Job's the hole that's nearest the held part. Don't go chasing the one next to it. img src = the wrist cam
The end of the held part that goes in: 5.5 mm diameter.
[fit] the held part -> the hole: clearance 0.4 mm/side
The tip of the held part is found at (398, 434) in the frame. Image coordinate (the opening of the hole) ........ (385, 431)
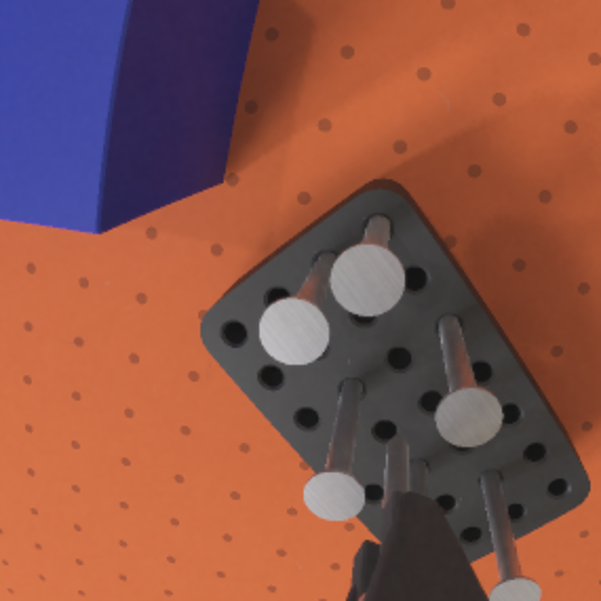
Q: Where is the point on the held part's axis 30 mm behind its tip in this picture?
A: (396, 489)

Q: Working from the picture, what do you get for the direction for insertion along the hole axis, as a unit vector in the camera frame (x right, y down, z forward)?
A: [0.02, -0.44, 0.90]

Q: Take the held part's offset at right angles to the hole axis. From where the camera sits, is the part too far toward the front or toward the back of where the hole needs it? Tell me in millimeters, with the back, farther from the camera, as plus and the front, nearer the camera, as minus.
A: -2 mm

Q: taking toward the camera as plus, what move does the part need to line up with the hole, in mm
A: -2 mm

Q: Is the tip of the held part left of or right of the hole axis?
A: right

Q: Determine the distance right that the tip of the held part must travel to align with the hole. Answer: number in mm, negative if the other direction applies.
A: -3

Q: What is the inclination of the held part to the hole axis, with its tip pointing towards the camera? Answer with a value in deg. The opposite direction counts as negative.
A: -7
